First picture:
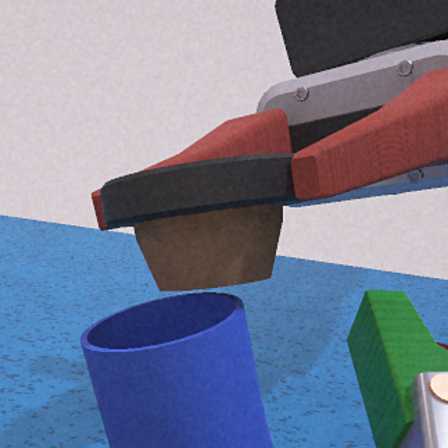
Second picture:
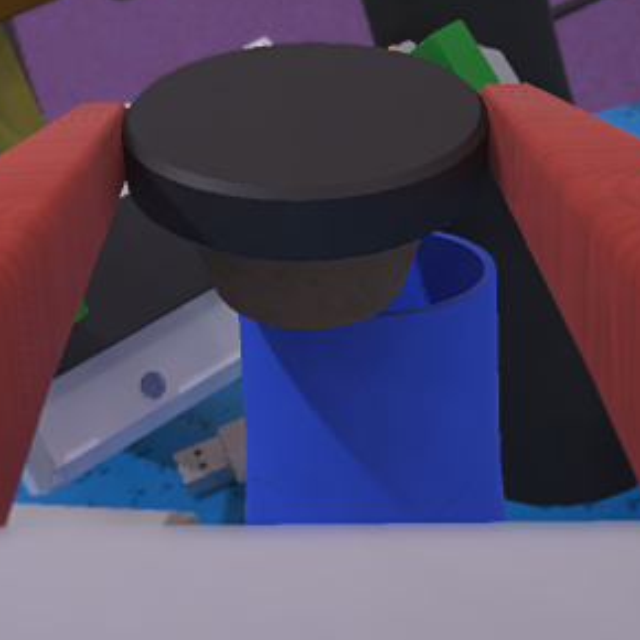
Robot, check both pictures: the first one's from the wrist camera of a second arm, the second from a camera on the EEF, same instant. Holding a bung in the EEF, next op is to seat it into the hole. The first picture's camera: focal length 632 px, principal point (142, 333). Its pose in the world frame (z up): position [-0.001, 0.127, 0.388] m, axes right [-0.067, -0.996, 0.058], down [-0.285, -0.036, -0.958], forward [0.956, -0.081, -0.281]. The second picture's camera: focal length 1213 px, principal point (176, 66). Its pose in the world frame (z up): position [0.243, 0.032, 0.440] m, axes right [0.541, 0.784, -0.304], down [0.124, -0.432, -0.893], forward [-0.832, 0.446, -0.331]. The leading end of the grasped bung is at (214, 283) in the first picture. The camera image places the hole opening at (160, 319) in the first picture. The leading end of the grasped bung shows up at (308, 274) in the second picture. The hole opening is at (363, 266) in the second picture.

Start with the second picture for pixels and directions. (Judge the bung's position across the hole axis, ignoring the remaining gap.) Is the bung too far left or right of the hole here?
left
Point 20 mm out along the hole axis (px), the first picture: (138, 224)
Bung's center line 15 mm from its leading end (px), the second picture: (304, 167)
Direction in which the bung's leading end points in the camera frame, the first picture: [0.13, 0.98, 0.14]
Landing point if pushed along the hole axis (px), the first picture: (217, 299)
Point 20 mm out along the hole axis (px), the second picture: (358, 121)
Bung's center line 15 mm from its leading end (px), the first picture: (206, 211)
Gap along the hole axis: 3 mm
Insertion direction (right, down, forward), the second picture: [0.07, 0.98, 0.19]
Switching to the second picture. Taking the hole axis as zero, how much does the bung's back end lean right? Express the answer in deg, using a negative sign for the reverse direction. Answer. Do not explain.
1
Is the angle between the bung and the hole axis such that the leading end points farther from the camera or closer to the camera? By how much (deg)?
11 degrees farther
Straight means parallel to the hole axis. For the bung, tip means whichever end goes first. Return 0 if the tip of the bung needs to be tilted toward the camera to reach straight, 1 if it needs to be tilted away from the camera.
0
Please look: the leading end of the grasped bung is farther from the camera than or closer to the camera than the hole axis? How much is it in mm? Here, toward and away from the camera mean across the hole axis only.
12 mm closer
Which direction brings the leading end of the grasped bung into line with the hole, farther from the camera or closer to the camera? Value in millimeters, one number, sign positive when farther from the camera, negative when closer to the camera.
12
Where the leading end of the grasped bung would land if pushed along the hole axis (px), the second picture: (309, 301)
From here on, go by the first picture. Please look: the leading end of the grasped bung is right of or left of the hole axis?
Right
